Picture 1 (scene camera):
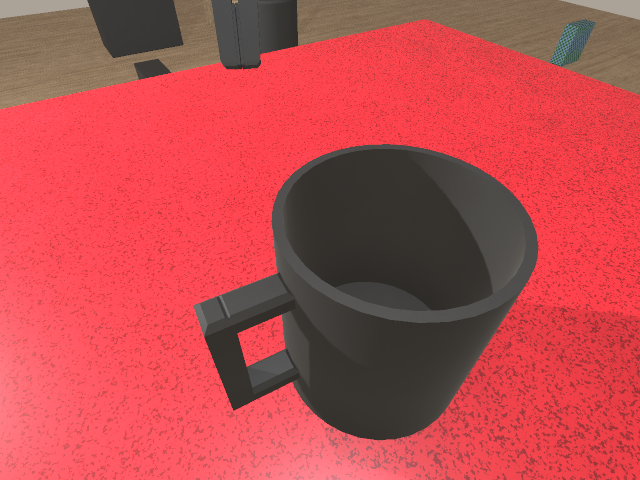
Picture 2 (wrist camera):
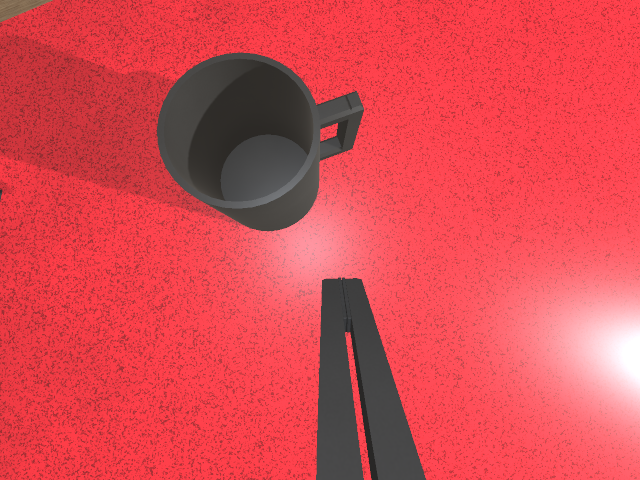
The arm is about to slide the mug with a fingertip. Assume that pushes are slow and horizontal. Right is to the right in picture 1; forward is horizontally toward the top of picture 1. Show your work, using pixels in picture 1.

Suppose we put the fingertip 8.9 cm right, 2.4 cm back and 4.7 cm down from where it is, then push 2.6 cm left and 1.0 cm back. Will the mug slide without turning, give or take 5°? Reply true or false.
Center of mass: (368, 309)
Path: (438, 193) to (384, 206)
Looking along the push, its line passes 3.4 cm right of the center of mass.
Pushing on the right turns it counterclockwise.
Answer: false
